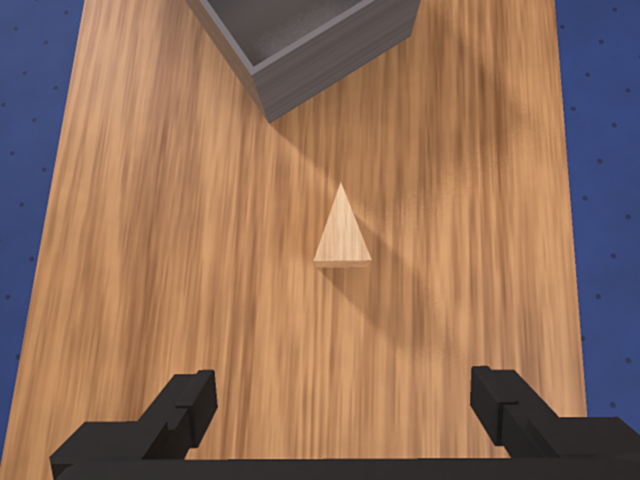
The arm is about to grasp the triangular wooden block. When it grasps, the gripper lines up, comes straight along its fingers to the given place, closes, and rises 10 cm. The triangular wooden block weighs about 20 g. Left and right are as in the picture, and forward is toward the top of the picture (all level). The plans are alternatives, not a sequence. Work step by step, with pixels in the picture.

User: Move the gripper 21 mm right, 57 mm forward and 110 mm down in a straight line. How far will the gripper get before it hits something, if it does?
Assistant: Path of the gripper's tip: (341, 387) to (368, 260)
Height above the table: 122 mm to 12 mm
Nothing is in the way.
Answer: All the way

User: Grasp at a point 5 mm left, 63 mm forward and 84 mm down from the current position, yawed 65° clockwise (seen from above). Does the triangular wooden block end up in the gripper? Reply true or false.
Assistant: Open fingertips: (298, 184) and (363, 312)
Their height above the table: 38 mm
Way in: clear.
The fingers overlap it by 4 mm from their tips.
They meet a corner or a slope.
That's too steep for friction to hold.
Answer: false

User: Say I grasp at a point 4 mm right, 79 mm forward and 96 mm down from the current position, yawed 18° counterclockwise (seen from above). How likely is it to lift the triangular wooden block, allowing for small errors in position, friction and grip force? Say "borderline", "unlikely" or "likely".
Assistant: Open fingertips: (280, 246) and (408, 202)
Their height above the table: 26 mm
Way in: clear.
The fingers overlap it by 17 mm from their tips.
Width at the pads: 25 mm
Once gripped, the pads press on it about 20° from head-on.
Weight: about 20 g
Center of mass: (341, 239)
The pads can hold that.
Answer: likely

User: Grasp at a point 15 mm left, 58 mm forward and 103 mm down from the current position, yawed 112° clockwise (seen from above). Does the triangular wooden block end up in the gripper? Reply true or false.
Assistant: Open fingertips: (290, 321) and (338, 197)
Their height above the table: 19 mm
Way in: a finger hits the triangular wooden block at (340, 182).
Answer: false

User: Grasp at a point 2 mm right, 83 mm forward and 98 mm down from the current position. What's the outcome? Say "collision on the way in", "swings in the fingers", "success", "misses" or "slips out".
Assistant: Open fingertips: (273, 219) and (407, 215)
Their height above the table: 24 mm
Way in: clear.
The fingers overlap it by 19 mm from their tips.
Width at the pads: 21 mm
Once gripped, the pads press on it about 20° from head-on.
Weight: about 20 g
Center of mass: (341, 239)
The pads can hold that.
Answer: success

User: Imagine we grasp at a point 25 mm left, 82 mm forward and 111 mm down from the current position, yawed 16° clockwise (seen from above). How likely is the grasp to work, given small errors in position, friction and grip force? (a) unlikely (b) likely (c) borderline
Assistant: Open fingertips: (240, 209) and (362, 241)
Their height above the table: 11 mm
Way in: a finger hits the triangular wooden block at (359, 260).
Answer: a
